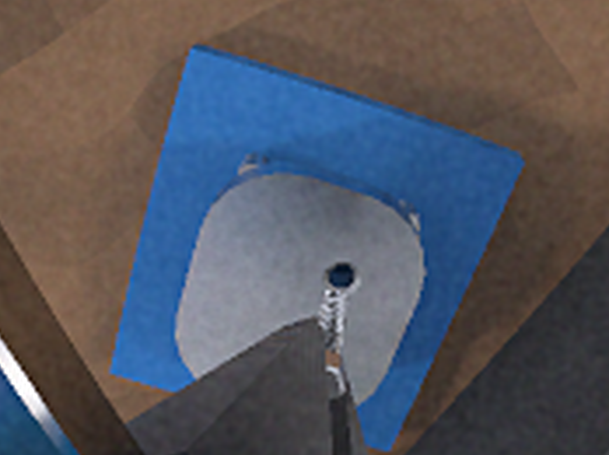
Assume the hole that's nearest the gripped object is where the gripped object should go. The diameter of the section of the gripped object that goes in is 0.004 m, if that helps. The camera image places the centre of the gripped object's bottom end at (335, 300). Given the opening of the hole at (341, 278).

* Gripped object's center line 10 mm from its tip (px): (328, 335)
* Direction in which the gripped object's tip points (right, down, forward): [0.05, -0.53, 0.85]
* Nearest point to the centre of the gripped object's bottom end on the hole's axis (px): (341, 314)
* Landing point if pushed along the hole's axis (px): (335, 265)

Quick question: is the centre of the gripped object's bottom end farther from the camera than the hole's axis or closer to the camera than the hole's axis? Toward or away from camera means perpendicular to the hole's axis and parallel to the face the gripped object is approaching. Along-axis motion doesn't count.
Closer

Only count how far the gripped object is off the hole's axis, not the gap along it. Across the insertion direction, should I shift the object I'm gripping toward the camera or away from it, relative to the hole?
I should shift it away from the camera.

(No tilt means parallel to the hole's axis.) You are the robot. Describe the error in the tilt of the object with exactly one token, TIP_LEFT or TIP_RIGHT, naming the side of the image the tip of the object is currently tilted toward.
TIP_RIGHT

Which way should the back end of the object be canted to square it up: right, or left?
It should be canted right.
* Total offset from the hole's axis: 3 mm
